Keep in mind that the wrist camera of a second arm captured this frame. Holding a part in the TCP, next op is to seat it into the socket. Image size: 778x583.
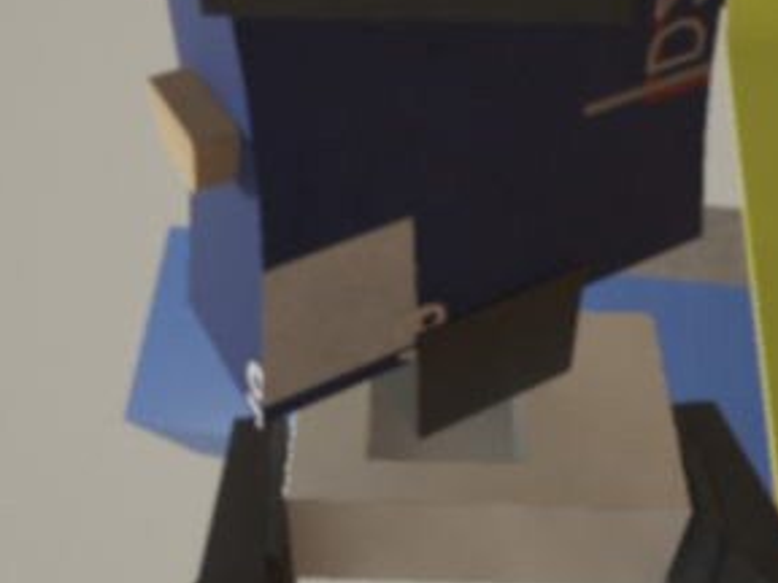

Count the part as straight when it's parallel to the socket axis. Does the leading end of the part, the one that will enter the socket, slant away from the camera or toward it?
toward
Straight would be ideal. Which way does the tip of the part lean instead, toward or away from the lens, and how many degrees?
Toward the lens, 2°
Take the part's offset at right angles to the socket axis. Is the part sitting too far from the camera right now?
No
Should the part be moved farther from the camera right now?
Yes
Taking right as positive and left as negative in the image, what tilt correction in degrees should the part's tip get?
-2°
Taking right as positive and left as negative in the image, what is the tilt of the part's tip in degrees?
2°
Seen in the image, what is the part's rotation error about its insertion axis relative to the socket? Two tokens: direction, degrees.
anticlockwise 31
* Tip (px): (449, 351)
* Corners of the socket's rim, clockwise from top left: (371, 335), (520, 339), (529, 465), (364, 460)
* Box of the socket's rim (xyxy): [364, 335, 529, 465]
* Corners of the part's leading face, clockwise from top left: (340, 329), (474, 275), (564, 374), (419, 441)
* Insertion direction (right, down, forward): [0.00, 0.71, 0.71]
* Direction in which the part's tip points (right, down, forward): [0.03, 0.74, 0.68]
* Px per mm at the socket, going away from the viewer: 7.5
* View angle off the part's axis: 42 degrees
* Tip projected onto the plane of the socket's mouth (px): (444, 426)
